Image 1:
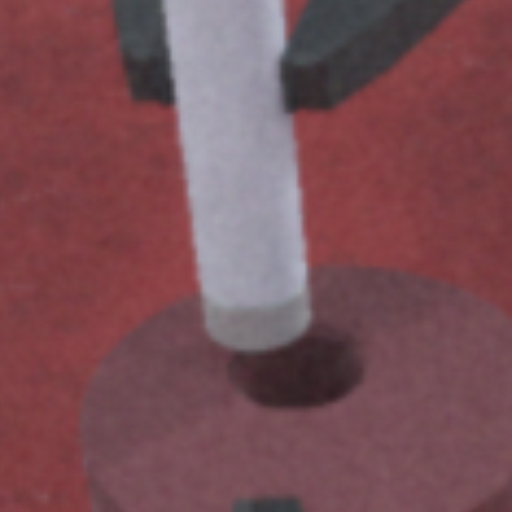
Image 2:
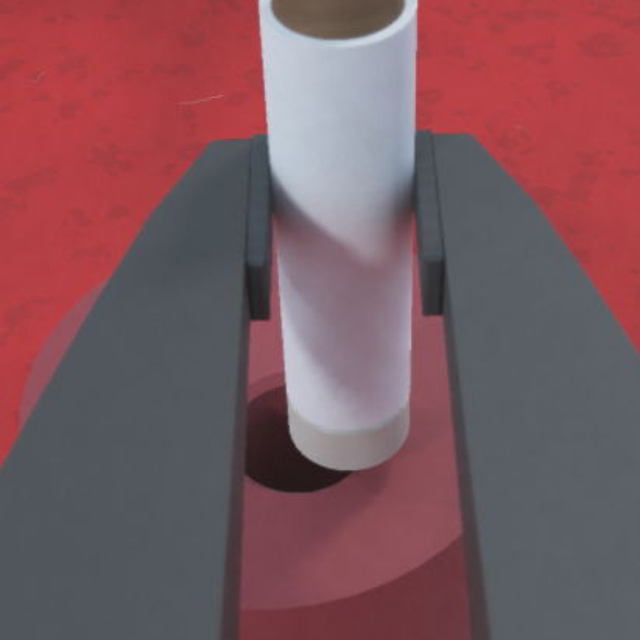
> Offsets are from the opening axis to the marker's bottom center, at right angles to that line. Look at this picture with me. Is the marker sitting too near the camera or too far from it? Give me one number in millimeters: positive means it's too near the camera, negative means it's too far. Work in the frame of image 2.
+4.0 mm
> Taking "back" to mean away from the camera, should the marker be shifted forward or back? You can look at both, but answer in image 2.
back
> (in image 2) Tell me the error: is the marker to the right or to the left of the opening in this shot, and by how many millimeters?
To the right, 7.3 millimeters
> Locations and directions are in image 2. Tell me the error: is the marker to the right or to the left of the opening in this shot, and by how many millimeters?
To the right, 7.3 millimeters
